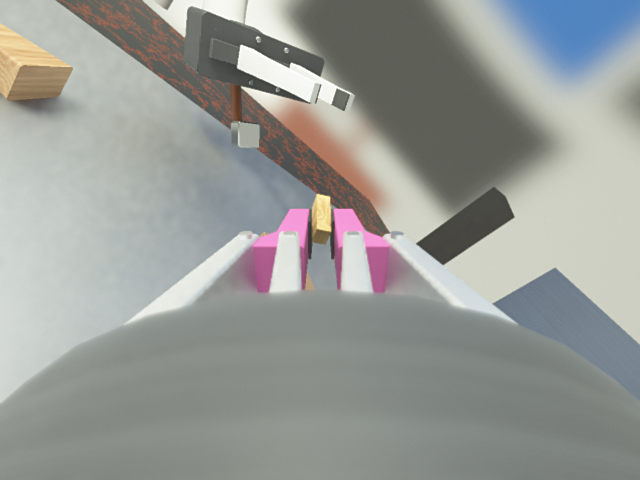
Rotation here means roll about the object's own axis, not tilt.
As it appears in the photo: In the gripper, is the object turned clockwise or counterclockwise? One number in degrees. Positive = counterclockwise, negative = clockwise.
-16
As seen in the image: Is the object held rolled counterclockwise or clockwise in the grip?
clockwise
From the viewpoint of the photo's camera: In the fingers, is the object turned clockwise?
yes
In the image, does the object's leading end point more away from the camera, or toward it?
away
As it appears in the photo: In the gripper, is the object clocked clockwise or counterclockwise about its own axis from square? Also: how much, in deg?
clockwise, 16°
